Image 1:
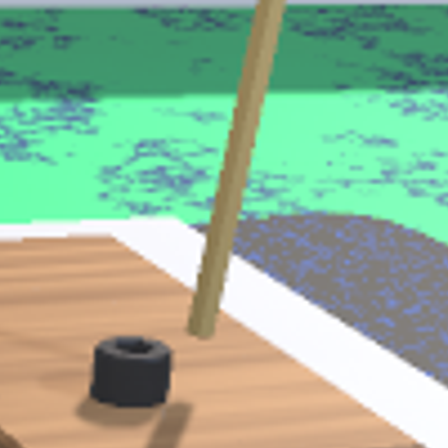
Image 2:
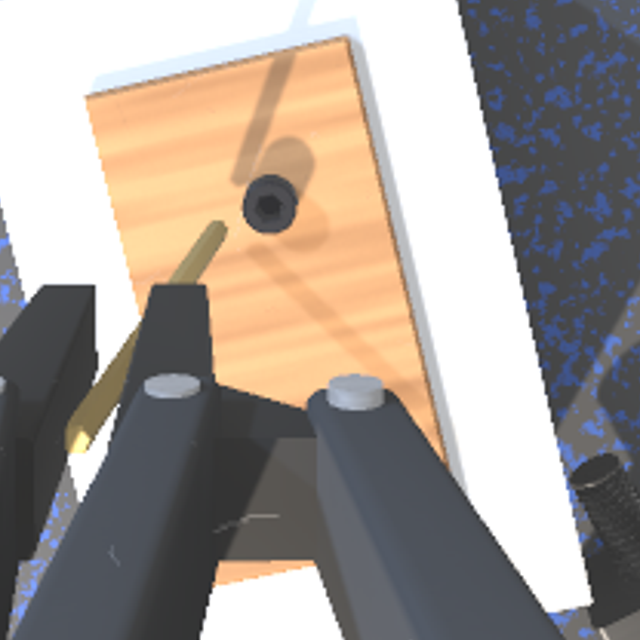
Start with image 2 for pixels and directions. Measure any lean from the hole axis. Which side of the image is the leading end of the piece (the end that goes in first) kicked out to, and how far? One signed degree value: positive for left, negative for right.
-6°
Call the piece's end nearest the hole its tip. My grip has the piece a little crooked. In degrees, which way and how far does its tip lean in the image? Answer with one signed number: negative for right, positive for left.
-6°
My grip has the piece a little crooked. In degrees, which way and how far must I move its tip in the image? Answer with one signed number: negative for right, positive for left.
6°
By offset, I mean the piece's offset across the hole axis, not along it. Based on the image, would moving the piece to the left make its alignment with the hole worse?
Yes
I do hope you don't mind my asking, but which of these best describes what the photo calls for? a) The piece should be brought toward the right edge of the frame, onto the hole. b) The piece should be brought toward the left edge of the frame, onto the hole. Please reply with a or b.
a
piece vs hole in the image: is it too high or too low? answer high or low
low
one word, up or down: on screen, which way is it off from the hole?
down
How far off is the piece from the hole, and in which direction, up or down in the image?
3 mm down
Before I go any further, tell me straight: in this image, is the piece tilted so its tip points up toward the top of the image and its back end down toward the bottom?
Yes
